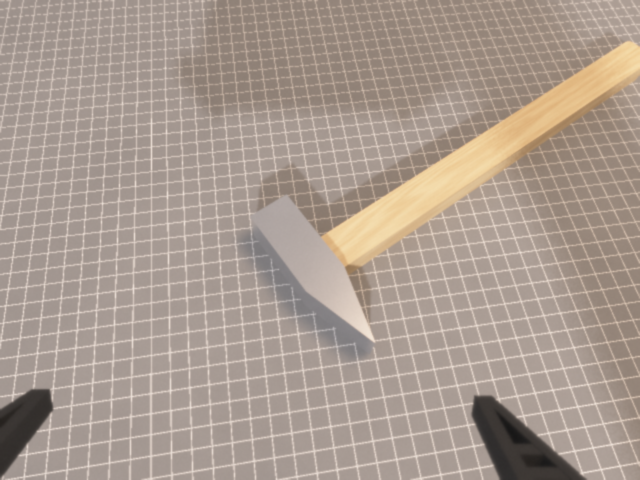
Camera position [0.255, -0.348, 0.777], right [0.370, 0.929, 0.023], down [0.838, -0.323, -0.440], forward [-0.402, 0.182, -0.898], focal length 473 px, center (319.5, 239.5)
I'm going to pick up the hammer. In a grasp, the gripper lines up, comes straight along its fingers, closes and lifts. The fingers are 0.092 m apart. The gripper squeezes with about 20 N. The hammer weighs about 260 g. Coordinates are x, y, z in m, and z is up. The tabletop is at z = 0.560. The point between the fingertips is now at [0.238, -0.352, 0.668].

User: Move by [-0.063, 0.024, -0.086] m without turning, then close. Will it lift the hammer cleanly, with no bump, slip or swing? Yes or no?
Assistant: No

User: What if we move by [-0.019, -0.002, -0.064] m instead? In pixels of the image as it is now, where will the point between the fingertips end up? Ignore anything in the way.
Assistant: [255, 374]

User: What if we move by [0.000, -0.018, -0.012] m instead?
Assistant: [195, 438]

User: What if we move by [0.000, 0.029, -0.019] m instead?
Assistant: [374, 370]
